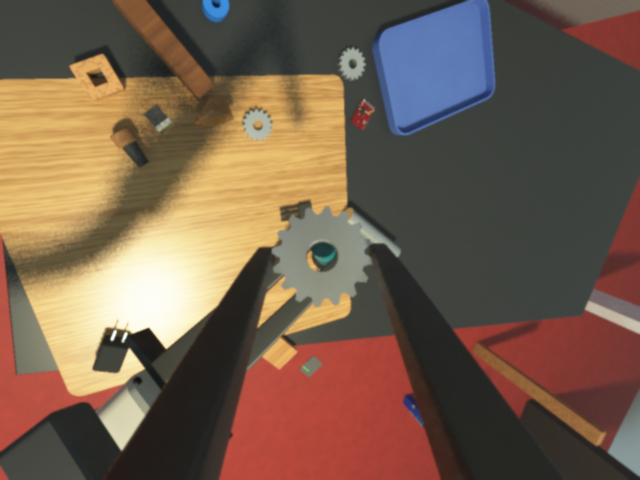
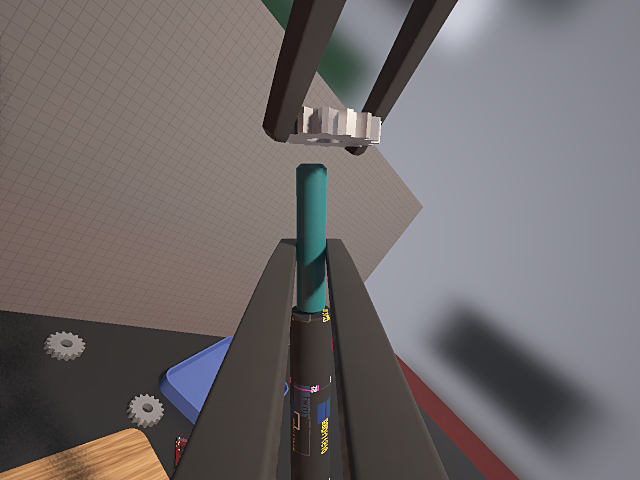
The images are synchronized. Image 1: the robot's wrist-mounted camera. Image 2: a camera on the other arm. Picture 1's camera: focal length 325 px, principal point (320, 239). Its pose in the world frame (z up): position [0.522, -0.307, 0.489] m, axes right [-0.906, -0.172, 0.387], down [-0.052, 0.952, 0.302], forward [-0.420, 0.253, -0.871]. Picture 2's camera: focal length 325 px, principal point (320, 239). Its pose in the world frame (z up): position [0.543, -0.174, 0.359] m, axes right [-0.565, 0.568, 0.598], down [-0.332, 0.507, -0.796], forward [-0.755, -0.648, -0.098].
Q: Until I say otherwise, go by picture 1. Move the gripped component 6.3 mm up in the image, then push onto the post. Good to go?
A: Yes. It's already straight, so go ahead.
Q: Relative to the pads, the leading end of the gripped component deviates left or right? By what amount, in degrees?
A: 0.0°
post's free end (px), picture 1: (322, 244)
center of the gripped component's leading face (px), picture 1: (322, 256)
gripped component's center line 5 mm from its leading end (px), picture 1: (322, 256)
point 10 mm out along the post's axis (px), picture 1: (321, 241)
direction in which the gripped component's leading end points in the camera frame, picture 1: [0.01, 0.11, 0.99]
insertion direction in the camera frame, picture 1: [0.04, 0.14, 0.99]
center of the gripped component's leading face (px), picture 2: (325, 140)
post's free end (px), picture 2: (311, 163)
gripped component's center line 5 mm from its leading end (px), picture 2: (325, 126)
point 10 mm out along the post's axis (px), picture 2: (311, 136)
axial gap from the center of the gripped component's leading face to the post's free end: 7.9 mm
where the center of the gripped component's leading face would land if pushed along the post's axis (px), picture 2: (324, 163)
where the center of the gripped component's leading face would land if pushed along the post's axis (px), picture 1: (322, 258)
